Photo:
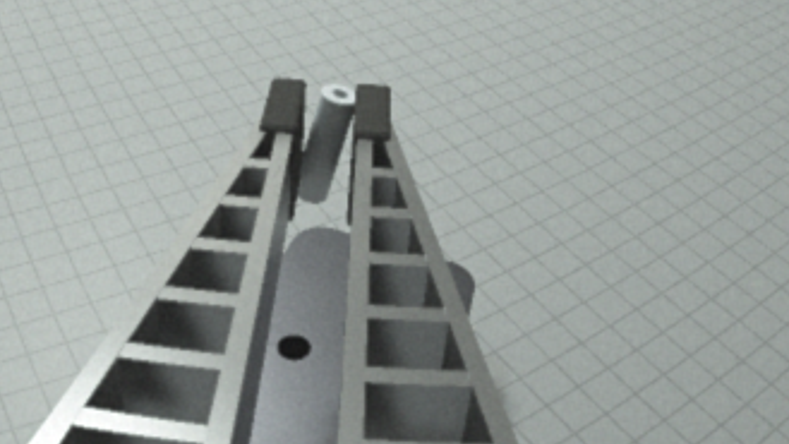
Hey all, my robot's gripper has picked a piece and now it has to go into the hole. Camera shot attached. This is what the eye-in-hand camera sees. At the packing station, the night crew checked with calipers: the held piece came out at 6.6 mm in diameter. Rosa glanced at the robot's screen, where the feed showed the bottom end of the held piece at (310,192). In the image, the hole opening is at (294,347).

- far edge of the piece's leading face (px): (310,182)
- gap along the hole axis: 39.4 mm
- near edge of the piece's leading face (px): (310,203)
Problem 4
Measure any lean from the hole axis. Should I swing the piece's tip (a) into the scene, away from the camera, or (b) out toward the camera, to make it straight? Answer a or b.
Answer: a
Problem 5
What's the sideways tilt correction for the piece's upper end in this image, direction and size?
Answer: Left, 12°
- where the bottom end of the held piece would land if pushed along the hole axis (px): (305,326)
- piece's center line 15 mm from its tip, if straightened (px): (312,130)
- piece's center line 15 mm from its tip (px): (330,127)
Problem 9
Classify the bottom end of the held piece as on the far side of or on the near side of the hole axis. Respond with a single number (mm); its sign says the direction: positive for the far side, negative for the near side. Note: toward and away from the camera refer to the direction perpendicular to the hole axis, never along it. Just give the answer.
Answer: 6.1
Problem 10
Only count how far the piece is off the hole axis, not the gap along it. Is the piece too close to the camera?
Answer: No.
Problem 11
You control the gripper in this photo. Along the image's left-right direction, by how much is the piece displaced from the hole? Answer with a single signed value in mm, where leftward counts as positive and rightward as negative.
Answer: -2.4 mm
